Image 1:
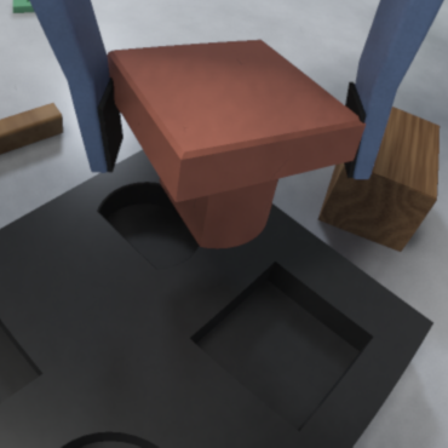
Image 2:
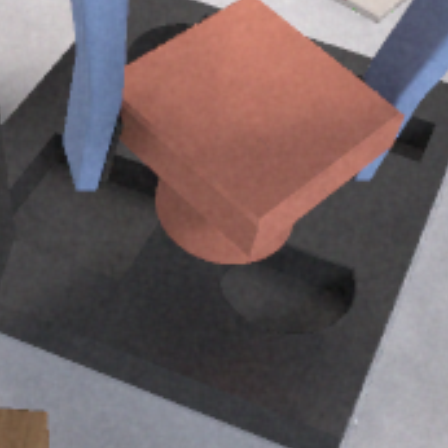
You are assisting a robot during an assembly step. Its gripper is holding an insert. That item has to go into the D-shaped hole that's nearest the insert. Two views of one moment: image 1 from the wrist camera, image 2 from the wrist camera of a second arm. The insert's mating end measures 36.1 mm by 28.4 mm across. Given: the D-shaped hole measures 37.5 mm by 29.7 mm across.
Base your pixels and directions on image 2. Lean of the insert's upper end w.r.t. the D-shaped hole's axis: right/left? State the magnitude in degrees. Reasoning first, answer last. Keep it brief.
Bottom at (225, 205)
30 mm back along its center line: (246, 130)
If it were straight, that would be at (237, 119)
The difference has a component of 10.9 px right
At about 4.23 px/mm, that's 10.9 / 4.23 = 2.6 mm
Its upper end leans asin(2.6 / 30) = 5° that way, so its bottom points left
Answer: right, 5°

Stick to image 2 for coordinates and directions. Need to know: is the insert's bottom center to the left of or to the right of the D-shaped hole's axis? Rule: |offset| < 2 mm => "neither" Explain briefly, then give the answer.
Bottom at (225, 205), D-shaped hole at (287, 276)
Gap along the axis ≈ 23.6 mm
Pushed straight in, it lands at (217, 265)
Its miss has a component of 70.7 px left
Scale that way ≈ 3.67 px/mm
Offset = 70.7 / 3.67 = 19.3 mm
Answer: left

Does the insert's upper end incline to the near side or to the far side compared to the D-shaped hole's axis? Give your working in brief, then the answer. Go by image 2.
If it were straight, the insert would be seen about 44° from end-on
It's seen about 38° from end-on
Its upper end leans 44 - 38 = 6° to the near side, so its bottom points to the far side
Answer: near side

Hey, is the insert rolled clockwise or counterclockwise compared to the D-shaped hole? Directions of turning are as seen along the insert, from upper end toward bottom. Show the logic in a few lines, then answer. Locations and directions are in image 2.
Across its bottom, its midline runs from (177, 162) to (275, 250)
Matched to the D-shaped hole, that would run from (162, 177) to (289, 234)
So it's rolled about 21° clockwise
Answer: clockwise
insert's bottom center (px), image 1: (209, 204)
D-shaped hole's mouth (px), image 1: (150, 222)
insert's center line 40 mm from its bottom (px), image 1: (230, 88)
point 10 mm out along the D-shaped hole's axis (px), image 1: (152, 204)
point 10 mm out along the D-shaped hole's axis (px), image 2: (292, 252)
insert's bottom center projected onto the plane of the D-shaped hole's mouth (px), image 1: (198, 249)

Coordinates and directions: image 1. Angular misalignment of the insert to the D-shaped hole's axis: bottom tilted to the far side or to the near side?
near side

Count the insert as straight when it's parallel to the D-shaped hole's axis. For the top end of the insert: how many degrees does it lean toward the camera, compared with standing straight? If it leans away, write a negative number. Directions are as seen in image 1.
-8°
